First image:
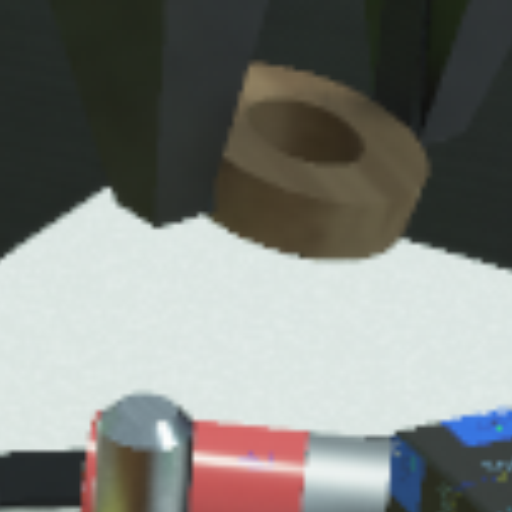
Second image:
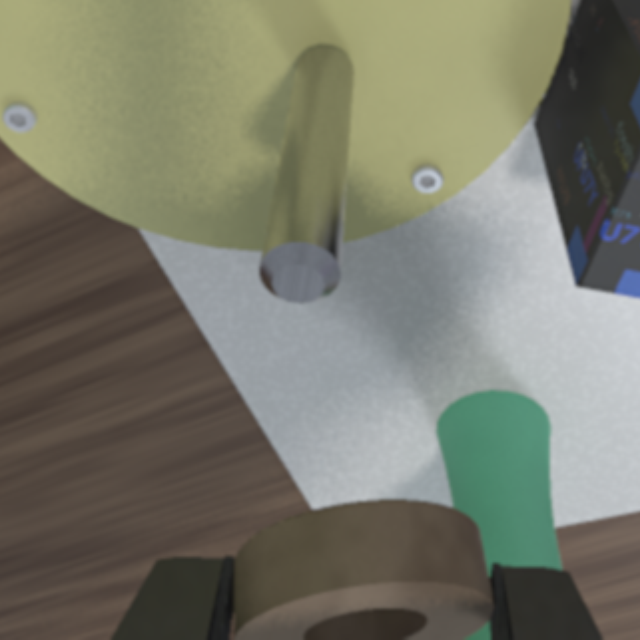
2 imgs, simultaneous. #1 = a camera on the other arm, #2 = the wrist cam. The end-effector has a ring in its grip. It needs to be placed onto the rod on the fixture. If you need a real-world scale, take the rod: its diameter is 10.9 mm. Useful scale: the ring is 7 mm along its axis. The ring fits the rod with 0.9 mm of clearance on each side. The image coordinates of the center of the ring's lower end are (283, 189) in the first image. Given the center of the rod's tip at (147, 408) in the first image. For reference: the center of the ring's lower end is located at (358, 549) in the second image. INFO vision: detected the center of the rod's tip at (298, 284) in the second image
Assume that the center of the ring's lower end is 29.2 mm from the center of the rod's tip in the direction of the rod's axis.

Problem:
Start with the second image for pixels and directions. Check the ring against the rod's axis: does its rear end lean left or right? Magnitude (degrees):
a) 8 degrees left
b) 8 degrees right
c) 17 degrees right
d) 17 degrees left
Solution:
b

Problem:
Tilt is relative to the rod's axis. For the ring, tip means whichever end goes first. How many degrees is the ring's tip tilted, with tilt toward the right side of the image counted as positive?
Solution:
-8°

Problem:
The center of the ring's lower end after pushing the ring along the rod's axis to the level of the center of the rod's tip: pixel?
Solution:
(365, 339)

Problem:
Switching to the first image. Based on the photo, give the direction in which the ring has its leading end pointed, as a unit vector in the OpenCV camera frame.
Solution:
[-0.21, 0.82, 0.53]

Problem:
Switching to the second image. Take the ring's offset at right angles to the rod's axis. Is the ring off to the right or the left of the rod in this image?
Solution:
The right

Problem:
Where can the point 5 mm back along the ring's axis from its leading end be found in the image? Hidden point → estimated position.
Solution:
(363, 602)

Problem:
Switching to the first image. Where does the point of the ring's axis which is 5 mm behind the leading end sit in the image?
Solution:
(298, 150)

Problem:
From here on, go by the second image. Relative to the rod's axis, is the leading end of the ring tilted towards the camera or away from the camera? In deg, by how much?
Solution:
12 degrees towards

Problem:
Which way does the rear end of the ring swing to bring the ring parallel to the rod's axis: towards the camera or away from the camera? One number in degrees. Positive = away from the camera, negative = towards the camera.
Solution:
-12

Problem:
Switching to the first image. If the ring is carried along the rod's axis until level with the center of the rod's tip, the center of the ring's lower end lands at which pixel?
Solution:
(265, 424)

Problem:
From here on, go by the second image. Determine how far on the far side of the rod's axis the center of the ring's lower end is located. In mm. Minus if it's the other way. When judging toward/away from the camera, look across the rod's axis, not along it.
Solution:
9

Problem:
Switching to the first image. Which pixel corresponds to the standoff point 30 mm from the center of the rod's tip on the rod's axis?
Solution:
(159, 169)

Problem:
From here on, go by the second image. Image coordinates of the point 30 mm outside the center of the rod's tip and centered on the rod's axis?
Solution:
(271, 497)
